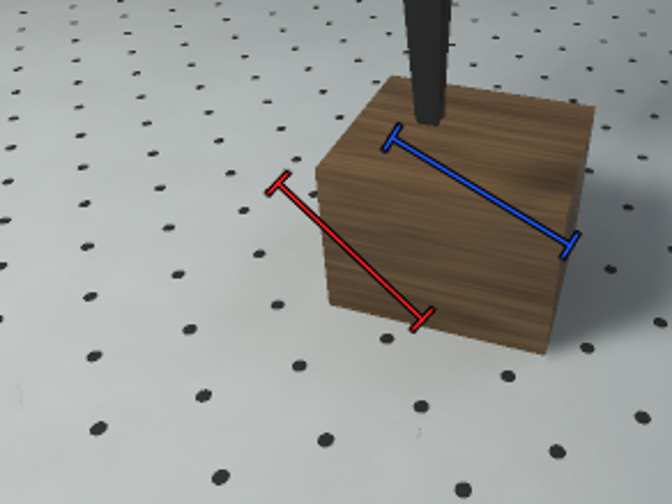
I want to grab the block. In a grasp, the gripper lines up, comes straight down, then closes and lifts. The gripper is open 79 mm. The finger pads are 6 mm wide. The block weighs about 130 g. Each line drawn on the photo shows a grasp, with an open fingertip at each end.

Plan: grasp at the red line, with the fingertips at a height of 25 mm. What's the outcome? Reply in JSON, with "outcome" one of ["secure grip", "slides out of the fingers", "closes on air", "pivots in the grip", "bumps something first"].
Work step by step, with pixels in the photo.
Open fingertips: [278, 183] and [422, 319]
Way in: clear.
The fingers overlap it by 27 mm from their tips.
They meet a corner or a slope.
That's too steep for friction to hold.
Answer: {"outcome": "slides out of the fingers"}
